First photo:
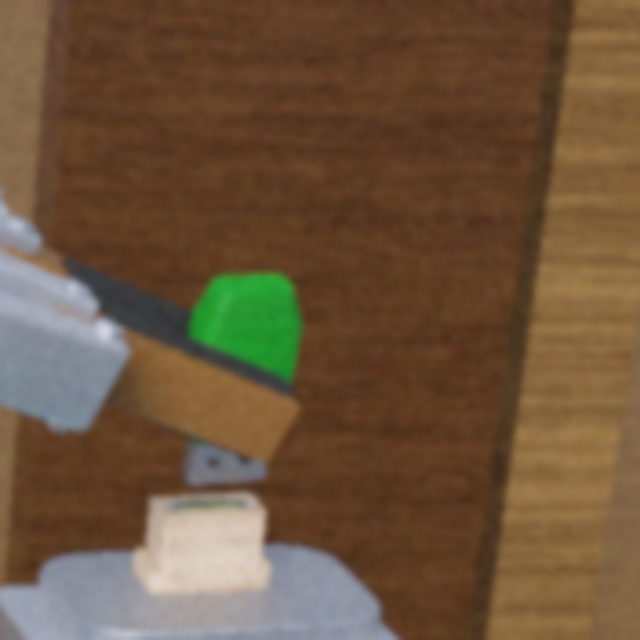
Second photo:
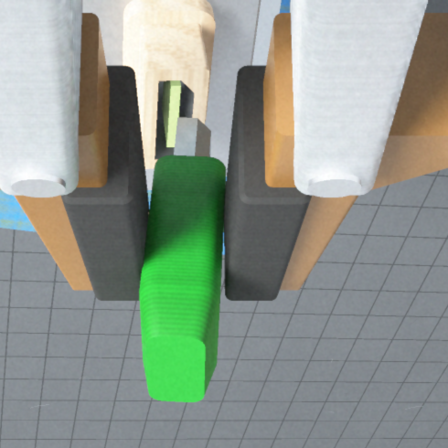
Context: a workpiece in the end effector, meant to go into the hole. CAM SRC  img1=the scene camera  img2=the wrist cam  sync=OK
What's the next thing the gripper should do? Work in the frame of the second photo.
Tilt the workpiece's rear end 9° to the right and 2° away from the viewer, pivoting on its leading end. Roll it 3° clockwise, as seen from its rear end. Shift the workpiece 2.0 mm to the left and 3.2 mm toward the viewer. Then guide it straight in.
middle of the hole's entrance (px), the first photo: (208, 504)
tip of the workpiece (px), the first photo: (221, 476)
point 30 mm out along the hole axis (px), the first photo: (225, 334)
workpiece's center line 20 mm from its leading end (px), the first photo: (238, 372)
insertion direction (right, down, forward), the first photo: [-0.07, 0.89, 0.46]
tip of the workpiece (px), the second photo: (194, 155)
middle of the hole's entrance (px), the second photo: (174, 121)
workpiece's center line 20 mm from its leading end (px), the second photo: (185, 264)
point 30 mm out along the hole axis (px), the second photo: (198, 290)
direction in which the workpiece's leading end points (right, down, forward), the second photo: [0.06, -0.75, 0.66]
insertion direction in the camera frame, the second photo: [-0.10, -0.76, 0.64]
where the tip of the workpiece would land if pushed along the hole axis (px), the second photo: (191, 135)
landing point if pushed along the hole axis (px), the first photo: (218, 498)
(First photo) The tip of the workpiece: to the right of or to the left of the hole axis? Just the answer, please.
right
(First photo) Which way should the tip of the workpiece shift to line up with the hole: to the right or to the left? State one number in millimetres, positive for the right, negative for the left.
-1.6
